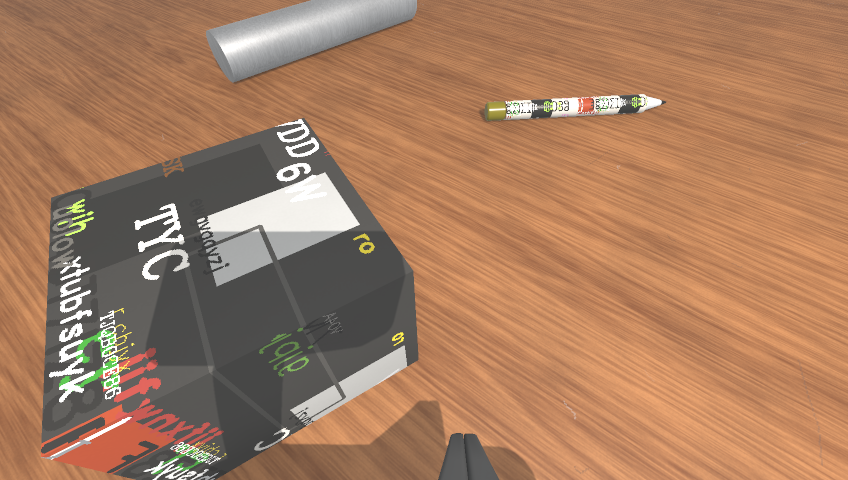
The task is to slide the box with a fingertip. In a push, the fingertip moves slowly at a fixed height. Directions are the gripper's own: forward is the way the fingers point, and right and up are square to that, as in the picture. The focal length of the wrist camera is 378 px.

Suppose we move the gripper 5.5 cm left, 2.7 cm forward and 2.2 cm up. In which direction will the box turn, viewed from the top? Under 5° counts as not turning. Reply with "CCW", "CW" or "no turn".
no turn

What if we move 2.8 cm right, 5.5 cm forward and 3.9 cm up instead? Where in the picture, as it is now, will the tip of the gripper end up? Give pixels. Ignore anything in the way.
[519, 266]

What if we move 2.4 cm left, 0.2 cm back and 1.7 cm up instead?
[381, 394]

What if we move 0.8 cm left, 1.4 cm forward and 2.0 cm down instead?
[436, 459]

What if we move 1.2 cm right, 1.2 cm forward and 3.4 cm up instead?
[500, 320]

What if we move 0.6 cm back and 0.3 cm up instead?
[465, 446]
